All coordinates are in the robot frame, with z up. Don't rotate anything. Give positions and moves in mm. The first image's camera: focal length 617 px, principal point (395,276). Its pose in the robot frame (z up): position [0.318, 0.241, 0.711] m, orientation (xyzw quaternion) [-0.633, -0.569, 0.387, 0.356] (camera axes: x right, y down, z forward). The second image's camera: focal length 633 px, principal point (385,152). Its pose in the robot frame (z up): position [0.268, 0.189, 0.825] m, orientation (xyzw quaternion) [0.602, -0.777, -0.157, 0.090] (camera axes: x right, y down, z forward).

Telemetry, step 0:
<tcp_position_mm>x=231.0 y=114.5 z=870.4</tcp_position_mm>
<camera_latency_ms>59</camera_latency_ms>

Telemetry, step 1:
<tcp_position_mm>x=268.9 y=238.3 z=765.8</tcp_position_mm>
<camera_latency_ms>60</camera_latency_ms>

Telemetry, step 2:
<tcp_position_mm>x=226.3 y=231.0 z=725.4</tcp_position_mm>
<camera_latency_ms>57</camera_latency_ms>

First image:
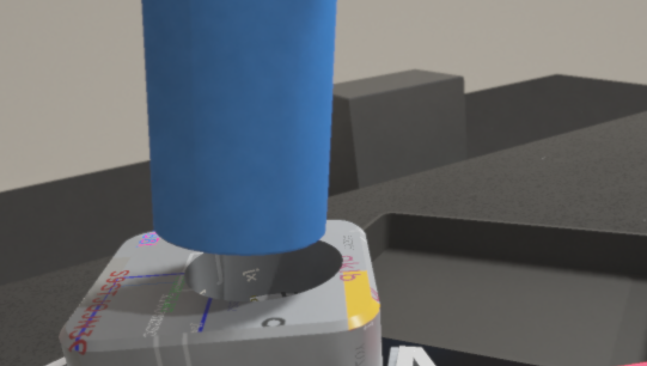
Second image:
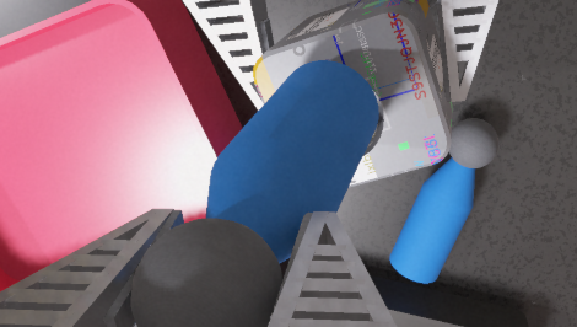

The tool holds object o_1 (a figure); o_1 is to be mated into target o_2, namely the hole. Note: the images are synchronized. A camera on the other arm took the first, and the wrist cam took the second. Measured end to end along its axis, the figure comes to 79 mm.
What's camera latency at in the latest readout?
57 ms
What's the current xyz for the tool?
x=226.3 y=231.0 z=725.4
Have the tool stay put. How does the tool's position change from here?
x=0.0 y=0.0 z=0.0
